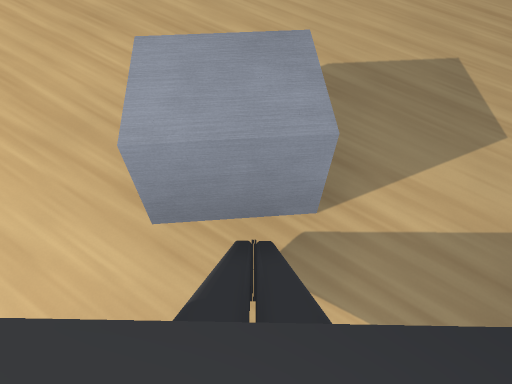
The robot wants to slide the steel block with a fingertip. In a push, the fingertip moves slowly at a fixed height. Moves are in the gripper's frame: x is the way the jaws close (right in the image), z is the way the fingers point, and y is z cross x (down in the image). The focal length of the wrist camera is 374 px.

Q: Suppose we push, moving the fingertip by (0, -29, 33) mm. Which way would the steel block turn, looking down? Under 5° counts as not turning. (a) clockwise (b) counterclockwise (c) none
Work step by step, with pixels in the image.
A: The push goes from (253, 256) to (254, 169).
In the image, it goes mostly up.
The center of mass is at (229, 128). Projected to the push's height, it's at (231, 152).
The push's line passes right of the center of mass.
Pushing up, right of the center of mass, turns it counterclockwise.
Answer: b
